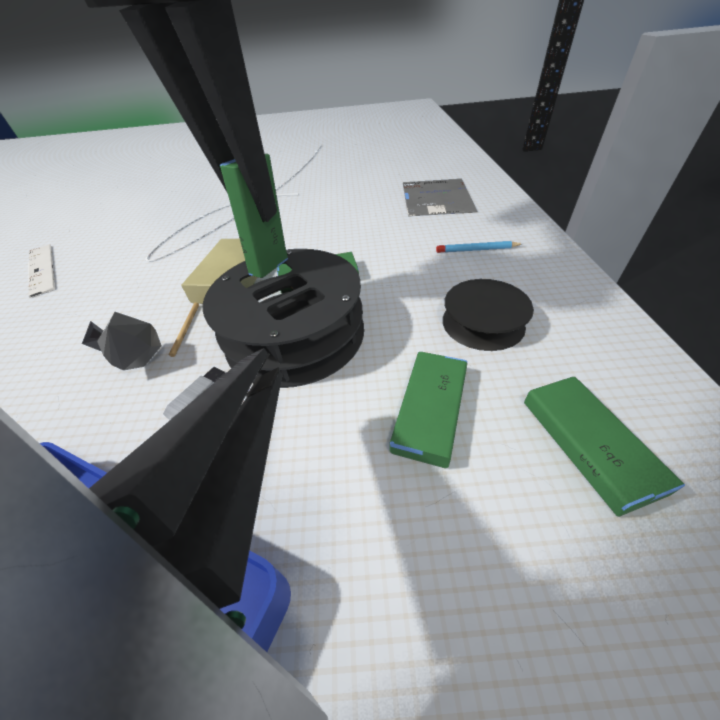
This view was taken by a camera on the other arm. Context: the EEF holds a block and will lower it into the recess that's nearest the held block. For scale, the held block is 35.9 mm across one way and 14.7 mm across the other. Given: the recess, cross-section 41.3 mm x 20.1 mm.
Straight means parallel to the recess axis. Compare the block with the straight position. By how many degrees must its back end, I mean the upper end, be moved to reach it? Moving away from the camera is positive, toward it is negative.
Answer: -2°
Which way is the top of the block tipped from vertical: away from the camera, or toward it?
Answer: away
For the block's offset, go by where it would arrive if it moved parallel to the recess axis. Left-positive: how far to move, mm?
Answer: 4 mm
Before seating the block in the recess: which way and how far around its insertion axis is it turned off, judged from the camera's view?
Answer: counterclockwise 27°
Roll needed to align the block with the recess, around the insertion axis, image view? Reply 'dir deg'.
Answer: cw 27
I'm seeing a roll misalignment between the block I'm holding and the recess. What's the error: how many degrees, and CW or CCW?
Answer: 27° CCW
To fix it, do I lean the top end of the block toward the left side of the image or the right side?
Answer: Left side
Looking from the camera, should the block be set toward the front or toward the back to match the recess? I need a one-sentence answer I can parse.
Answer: It should be set toward the front.
